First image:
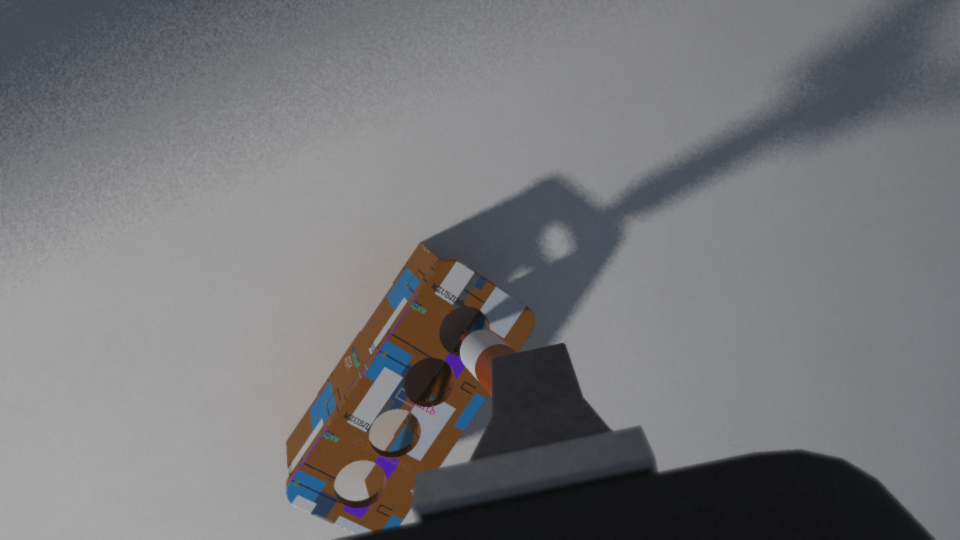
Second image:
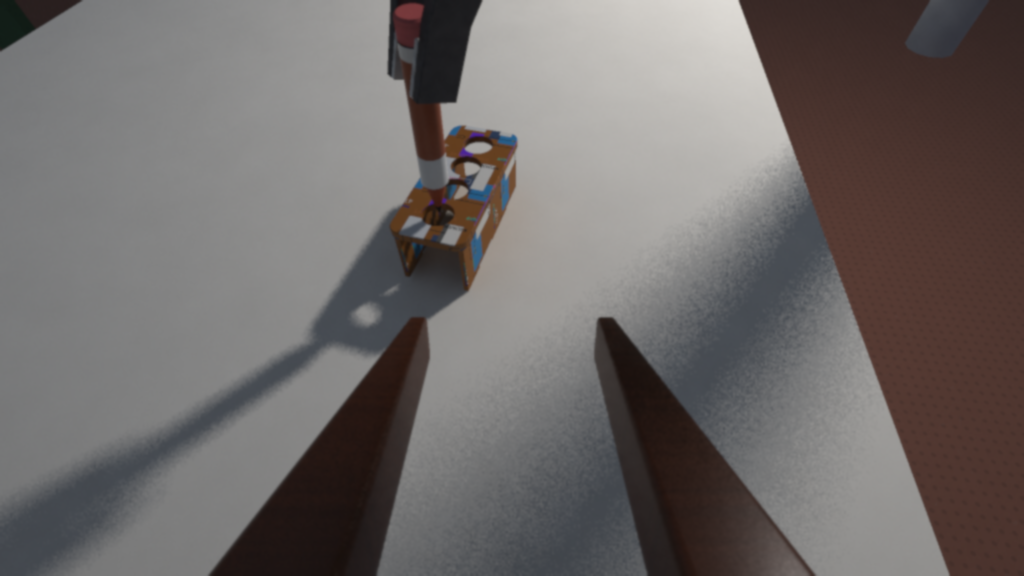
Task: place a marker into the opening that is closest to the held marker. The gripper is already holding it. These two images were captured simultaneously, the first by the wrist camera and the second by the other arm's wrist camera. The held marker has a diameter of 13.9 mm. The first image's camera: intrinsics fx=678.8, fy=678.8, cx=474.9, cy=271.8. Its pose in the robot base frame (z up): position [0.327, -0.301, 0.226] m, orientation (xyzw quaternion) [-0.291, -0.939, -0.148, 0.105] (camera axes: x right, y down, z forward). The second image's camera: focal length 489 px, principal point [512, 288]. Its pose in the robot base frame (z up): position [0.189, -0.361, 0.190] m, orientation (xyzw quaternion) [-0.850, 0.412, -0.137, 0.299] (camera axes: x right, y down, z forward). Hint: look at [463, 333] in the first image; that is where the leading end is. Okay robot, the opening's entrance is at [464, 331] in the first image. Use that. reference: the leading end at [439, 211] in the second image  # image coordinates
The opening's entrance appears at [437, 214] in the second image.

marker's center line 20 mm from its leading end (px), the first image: [478, 348]
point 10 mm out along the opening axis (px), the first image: [472, 340]
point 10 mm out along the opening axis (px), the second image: [435, 200]
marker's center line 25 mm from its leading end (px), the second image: [434, 176]
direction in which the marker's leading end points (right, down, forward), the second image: [-0.02, 0.58, 0.82]
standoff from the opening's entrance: 1.4 mm
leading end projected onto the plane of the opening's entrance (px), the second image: [439, 213]
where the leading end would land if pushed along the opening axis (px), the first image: [462, 332]

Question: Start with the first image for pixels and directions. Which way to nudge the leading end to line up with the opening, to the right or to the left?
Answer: right

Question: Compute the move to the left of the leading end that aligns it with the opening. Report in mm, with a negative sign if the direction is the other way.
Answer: -1.0

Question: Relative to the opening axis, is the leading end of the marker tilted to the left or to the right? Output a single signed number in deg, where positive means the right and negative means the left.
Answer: 1

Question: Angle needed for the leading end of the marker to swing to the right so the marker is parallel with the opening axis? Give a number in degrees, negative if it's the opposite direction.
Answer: -1

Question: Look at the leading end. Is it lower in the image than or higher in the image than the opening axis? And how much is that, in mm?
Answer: lower, 0.3 mm

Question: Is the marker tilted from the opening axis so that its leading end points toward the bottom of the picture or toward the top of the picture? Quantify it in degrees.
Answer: down, 4 degrees

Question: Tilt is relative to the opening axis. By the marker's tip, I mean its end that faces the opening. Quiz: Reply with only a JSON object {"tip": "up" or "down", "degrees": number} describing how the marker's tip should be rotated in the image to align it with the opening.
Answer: {"tip": "up", "degrees": 4}
